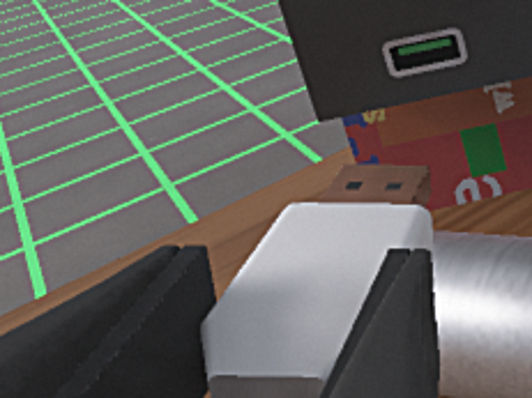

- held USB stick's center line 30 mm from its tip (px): x=305, y=328
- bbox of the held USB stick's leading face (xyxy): [342, 163, 432, 193]
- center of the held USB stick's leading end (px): x=387, y=178
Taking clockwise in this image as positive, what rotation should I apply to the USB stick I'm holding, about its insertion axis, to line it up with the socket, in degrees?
-10°
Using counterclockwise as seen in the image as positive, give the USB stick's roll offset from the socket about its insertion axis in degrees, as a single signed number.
-10
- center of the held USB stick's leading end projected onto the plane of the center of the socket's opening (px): x=417, y=66
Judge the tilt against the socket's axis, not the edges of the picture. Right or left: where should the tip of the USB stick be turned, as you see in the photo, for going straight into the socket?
left
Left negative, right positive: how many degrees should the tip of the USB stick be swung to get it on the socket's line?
-8°
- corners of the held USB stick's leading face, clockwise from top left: x=342, y=163, x=429, y=164, x=432, y=193, x=346, y=191
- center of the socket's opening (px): x=425, y=52
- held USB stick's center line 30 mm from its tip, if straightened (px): x=349, y=322
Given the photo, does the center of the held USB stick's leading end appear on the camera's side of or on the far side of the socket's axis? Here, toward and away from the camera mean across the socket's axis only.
far side
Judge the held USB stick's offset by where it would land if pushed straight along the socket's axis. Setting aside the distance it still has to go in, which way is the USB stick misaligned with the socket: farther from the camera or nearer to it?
Farther
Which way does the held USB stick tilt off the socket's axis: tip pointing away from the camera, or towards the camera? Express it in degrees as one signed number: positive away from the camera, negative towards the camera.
-4
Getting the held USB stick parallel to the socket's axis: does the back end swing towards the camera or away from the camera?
towards
